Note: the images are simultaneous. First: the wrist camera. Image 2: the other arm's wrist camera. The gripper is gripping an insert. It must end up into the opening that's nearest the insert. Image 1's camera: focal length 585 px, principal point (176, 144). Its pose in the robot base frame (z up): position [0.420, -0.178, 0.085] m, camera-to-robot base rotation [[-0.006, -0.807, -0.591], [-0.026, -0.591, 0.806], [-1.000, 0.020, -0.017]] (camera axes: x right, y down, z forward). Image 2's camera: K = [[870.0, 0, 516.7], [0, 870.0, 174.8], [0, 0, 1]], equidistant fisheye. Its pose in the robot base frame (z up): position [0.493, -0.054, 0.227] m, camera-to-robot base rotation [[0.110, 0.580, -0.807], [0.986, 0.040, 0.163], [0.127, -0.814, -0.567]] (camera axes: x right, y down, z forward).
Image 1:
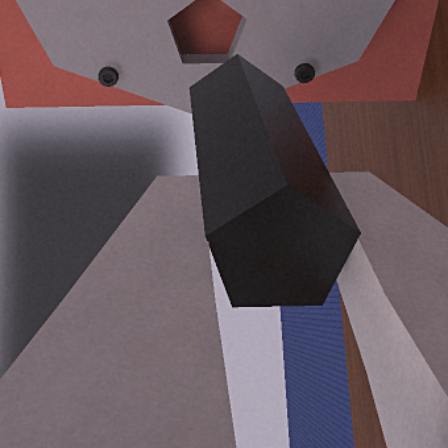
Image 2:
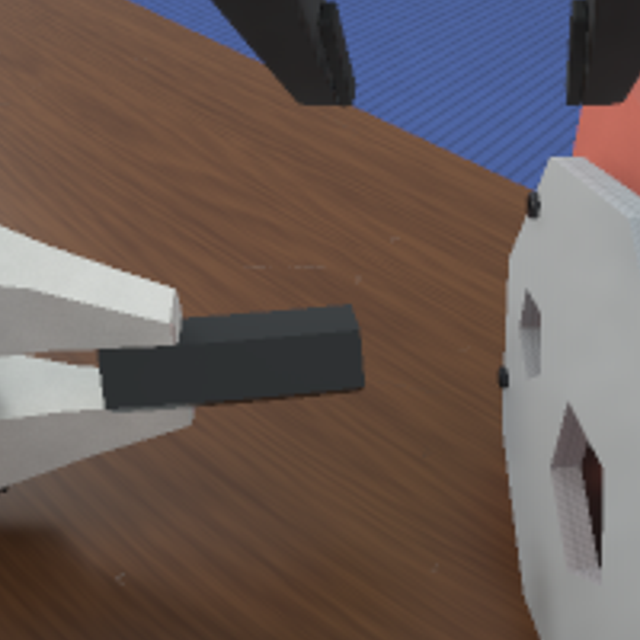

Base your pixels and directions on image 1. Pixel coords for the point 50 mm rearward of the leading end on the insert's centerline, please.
(268, 210)
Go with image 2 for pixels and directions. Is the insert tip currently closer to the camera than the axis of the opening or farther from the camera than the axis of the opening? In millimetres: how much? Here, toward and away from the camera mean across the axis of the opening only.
Farther, 3.7 mm
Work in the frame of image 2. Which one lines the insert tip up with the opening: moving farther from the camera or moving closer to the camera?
Closer
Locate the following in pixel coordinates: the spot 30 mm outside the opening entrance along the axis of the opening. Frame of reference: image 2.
(411, 342)
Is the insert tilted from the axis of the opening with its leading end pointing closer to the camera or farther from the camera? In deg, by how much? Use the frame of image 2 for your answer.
Farther, 4 deg
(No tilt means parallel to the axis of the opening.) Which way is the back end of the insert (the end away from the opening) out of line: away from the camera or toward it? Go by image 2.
Toward it
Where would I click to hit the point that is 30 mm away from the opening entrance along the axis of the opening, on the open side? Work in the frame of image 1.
(215, 73)
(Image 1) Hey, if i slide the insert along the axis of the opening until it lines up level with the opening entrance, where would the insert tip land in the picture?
(219, 35)
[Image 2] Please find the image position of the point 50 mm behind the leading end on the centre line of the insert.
(155, 368)
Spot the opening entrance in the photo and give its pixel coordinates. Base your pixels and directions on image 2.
(530, 336)
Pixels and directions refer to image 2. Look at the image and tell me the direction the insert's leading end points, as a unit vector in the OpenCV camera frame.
[0.95, -0.06, 0.31]
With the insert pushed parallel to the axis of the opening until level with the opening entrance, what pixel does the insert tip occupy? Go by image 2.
(527, 344)
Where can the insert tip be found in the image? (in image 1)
(235, 100)
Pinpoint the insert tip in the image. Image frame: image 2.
(357, 351)
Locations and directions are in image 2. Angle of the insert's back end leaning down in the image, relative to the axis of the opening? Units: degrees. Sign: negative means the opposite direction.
4
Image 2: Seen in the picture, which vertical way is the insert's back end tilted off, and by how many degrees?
Down, 4°
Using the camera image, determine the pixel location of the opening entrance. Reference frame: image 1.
(207, 32)
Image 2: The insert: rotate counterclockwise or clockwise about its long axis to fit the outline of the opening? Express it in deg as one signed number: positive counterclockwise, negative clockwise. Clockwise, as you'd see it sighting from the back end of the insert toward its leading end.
0
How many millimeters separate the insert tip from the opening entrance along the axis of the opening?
43.2 mm
